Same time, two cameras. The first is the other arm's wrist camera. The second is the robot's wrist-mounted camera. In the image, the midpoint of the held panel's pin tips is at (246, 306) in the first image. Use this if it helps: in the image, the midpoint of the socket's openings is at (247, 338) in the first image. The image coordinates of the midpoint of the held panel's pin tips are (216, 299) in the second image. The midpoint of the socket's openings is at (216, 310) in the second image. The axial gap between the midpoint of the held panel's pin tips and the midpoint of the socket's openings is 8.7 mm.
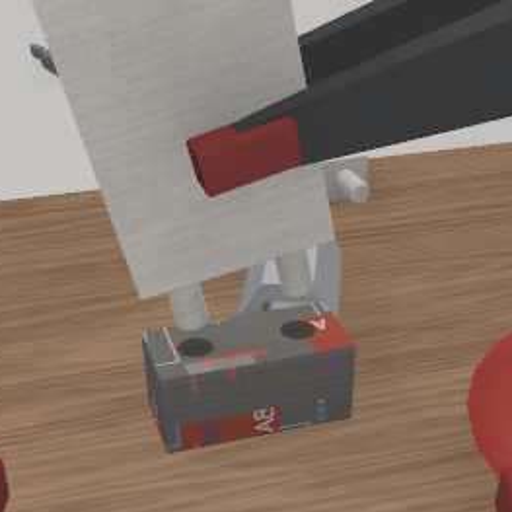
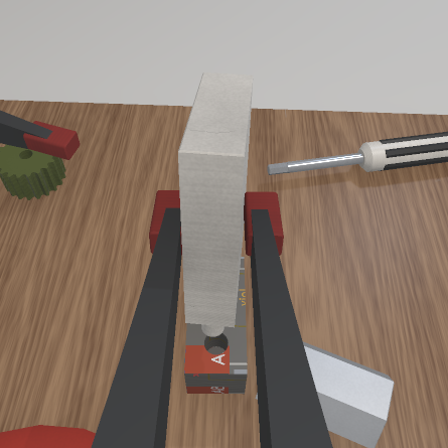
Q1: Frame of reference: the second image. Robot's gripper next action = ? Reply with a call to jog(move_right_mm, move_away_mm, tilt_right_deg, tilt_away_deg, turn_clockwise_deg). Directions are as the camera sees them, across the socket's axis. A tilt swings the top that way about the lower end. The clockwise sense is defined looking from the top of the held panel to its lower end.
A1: jog(-0.1, 0.0, -1, -13, -5)
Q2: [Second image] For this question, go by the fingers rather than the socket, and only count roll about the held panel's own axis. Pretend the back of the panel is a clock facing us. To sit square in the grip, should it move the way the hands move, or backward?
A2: It should move backward, 5°.
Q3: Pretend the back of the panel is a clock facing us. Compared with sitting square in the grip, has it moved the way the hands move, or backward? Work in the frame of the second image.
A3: It has moved the way the hands move, 5°.
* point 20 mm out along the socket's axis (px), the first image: (245, 262)
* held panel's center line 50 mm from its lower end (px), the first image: (188, 98)
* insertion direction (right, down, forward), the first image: [0.01, 0.77, 0.64]
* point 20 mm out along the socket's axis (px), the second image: (216, 283)
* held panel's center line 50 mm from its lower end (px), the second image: (219, 189)
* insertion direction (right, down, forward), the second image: [-0.01, 0.64, 0.77]
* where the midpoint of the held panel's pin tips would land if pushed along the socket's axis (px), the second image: (216, 310)
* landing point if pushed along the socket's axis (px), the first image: (247, 338)
